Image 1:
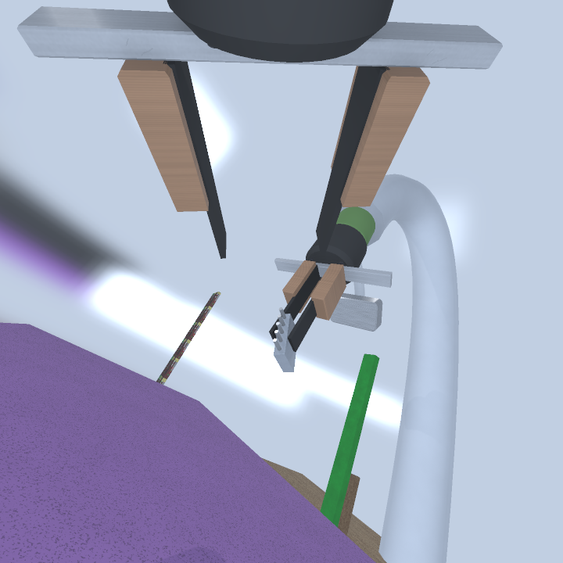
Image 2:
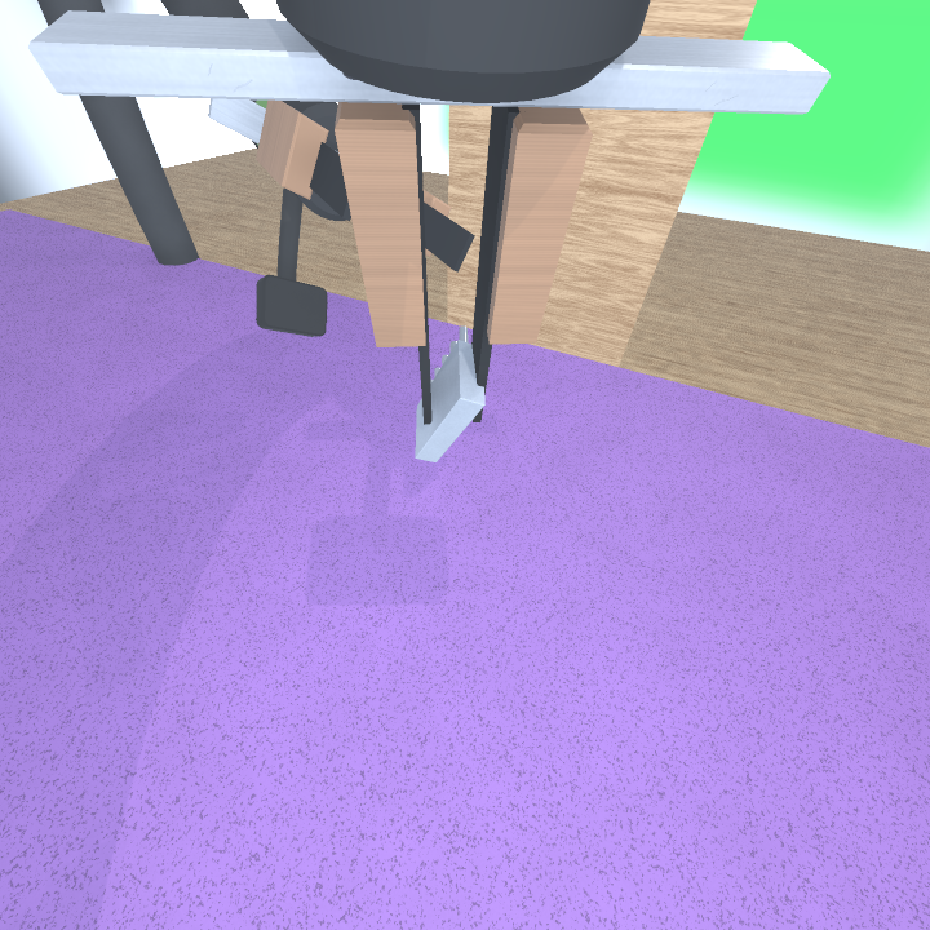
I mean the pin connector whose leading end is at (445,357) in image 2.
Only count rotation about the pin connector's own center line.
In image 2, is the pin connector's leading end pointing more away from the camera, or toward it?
Away
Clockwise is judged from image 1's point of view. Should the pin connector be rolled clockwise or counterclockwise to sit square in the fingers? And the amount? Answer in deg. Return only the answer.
Clockwise, 23 degrees
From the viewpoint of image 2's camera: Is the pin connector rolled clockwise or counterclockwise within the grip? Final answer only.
Clockwise
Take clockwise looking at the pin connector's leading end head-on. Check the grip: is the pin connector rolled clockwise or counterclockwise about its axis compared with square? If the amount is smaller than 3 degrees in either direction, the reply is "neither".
Counterclockwise
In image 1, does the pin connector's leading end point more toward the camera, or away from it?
Toward
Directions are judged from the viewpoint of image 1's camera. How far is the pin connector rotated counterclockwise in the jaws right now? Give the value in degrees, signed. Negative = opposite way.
23
